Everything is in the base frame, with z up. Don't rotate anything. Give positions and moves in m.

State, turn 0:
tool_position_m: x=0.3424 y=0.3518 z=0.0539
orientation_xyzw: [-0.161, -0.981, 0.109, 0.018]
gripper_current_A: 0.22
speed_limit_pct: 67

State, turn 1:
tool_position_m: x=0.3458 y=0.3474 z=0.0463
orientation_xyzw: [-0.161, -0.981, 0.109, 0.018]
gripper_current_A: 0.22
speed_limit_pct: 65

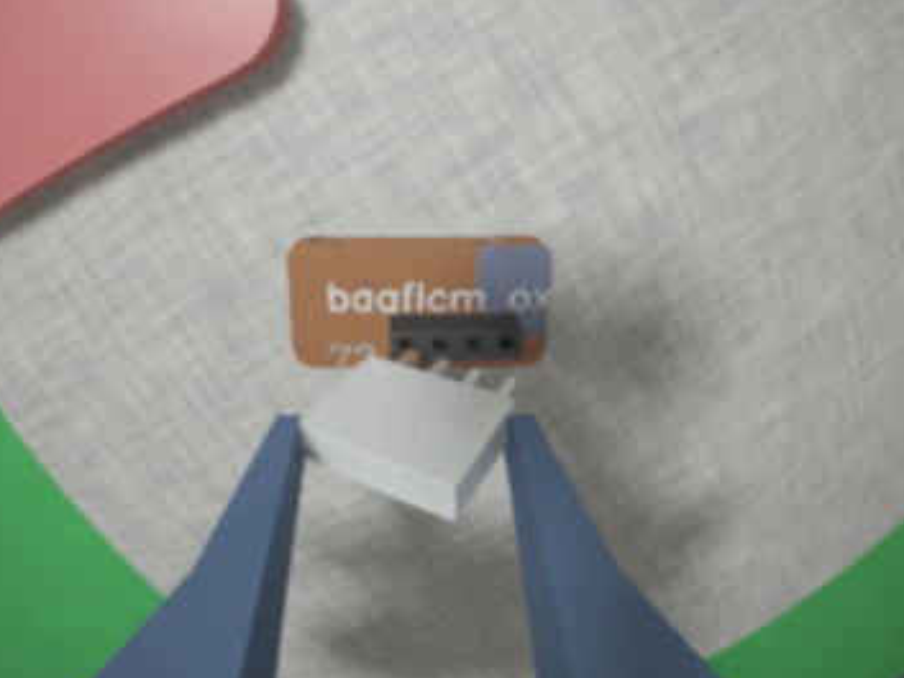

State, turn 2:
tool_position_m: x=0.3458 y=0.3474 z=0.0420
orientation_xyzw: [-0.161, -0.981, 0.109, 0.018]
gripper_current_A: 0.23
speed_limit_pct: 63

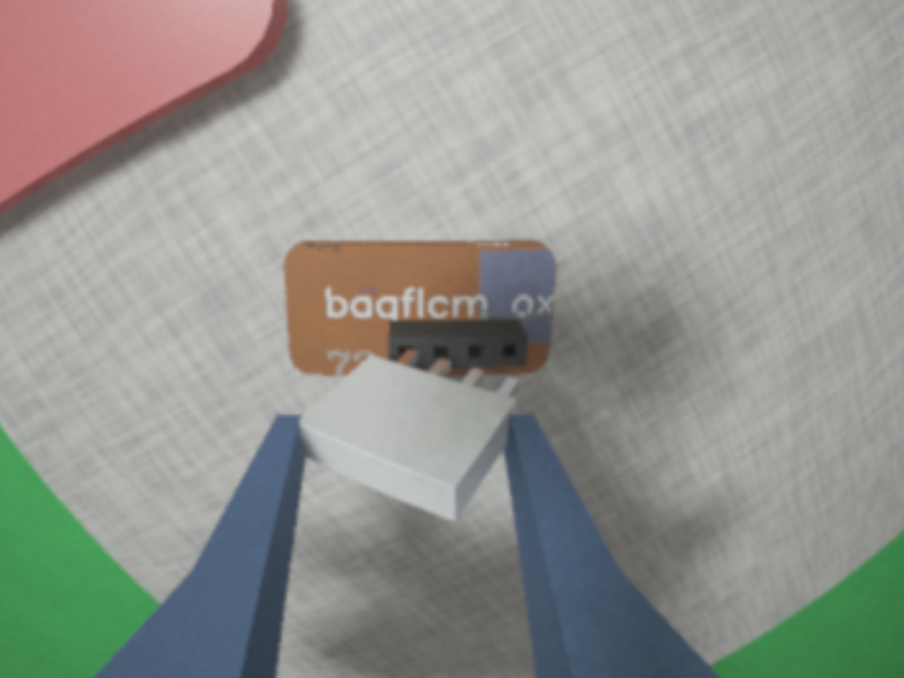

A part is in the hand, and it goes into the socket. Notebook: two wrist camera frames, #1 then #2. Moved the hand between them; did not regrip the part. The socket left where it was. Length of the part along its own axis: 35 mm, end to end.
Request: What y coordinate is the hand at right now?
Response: 0.3474 m
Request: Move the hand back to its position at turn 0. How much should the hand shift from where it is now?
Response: x=-0.0034 y=0.0044 z=0.0119
